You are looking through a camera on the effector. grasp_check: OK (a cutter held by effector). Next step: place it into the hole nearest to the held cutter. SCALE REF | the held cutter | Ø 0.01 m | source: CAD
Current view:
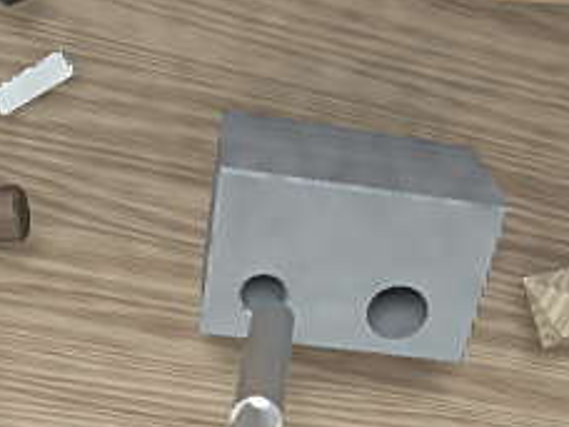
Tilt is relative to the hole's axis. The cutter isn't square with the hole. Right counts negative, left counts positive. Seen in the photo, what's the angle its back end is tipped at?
6°
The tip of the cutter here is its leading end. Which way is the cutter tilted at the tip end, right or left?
Right
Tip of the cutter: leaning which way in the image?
Right
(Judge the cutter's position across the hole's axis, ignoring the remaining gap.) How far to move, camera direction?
4.6 mm away from the camera.
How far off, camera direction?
4.6 mm too close to the camera.
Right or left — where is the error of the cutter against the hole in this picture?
Right
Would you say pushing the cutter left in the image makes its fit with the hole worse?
No
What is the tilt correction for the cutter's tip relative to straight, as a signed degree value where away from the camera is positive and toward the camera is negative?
-2°
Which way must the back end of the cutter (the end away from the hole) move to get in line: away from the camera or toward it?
Away from the camera
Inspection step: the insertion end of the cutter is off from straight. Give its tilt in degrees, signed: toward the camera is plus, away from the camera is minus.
-2°
